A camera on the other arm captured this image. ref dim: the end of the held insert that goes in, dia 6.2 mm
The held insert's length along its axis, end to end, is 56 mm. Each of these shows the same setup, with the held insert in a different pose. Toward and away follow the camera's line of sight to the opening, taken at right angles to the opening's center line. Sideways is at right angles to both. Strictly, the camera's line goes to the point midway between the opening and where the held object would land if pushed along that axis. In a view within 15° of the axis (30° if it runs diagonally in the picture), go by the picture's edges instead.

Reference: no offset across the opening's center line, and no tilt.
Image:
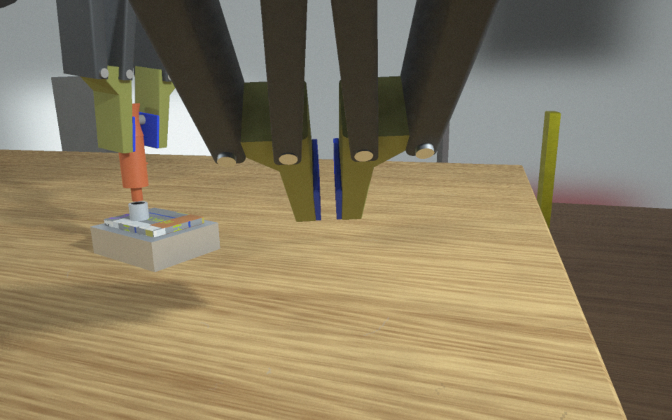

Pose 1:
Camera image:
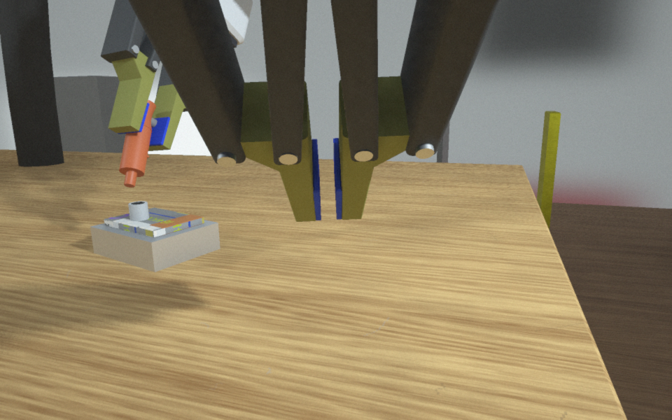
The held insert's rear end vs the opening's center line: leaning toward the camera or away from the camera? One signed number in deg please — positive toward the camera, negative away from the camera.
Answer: -31
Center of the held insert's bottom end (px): (129, 185)
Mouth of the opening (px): (137, 203)
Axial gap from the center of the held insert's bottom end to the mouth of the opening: 10.1 mm

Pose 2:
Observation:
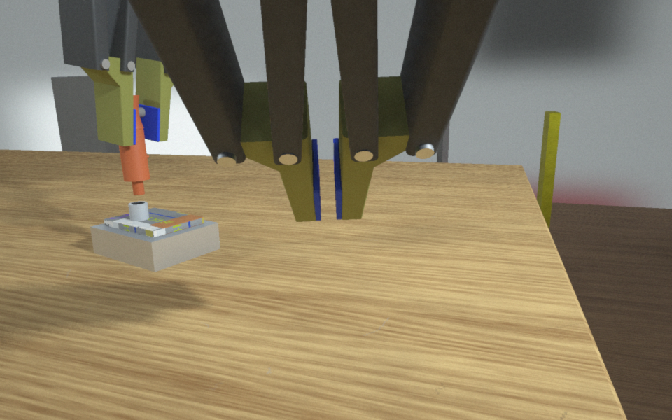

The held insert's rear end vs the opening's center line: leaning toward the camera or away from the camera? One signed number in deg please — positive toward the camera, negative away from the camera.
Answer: -1
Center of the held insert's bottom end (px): (139, 194)
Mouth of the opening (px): (137, 203)
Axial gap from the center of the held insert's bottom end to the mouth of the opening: 5.9 mm

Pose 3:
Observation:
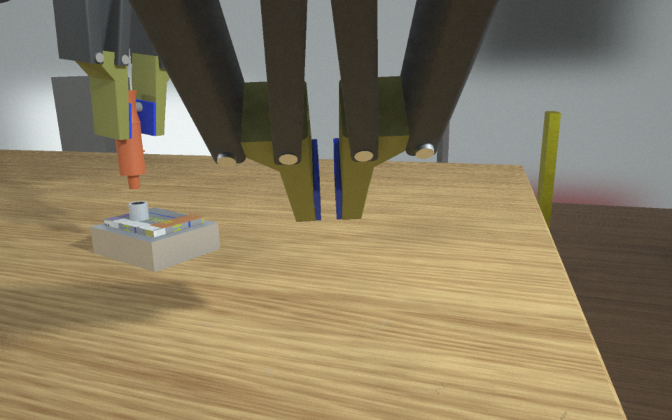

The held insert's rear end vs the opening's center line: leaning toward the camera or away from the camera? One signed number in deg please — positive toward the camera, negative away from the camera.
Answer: 0
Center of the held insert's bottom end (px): (134, 188)
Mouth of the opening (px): (137, 203)
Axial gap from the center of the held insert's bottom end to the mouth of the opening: 8.8 mm

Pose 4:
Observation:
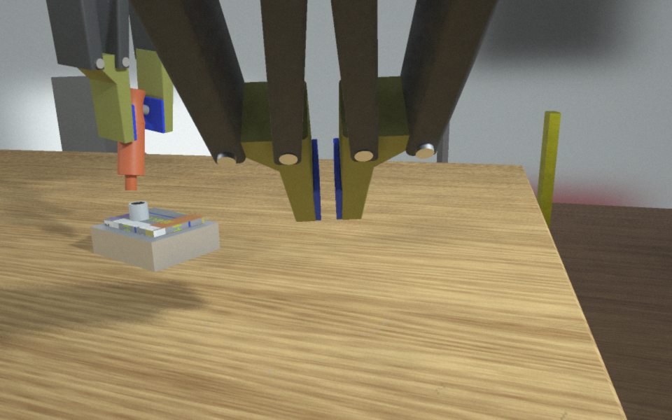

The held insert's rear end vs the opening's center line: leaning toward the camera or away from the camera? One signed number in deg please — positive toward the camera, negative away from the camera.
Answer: -10
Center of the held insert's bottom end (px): (130, 190)
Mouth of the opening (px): (137, 203)
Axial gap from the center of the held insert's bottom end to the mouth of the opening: 9.8 mm

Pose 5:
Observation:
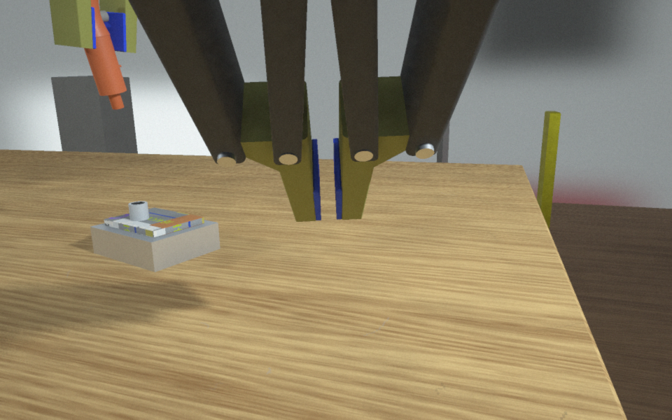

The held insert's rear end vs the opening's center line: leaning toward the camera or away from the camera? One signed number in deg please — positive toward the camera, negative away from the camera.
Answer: 9
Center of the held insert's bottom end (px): (118, 108)
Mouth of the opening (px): (137, 203)
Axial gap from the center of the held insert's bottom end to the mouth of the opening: 55.0 mm

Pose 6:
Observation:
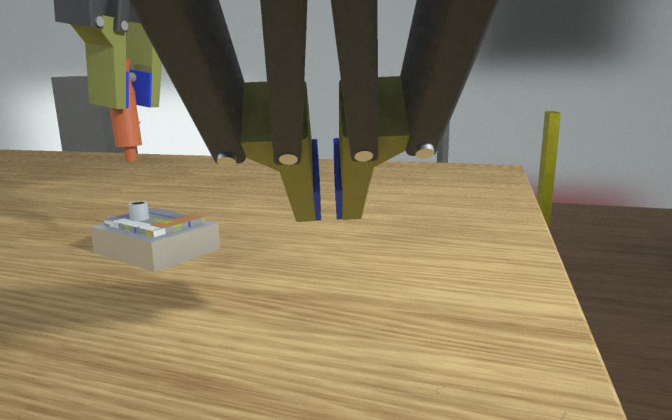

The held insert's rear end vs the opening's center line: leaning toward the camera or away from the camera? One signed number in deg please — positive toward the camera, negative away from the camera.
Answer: -2
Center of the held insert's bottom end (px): (131, 161)
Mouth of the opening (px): (137, 203)
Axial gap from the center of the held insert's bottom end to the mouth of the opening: 25.3 mm
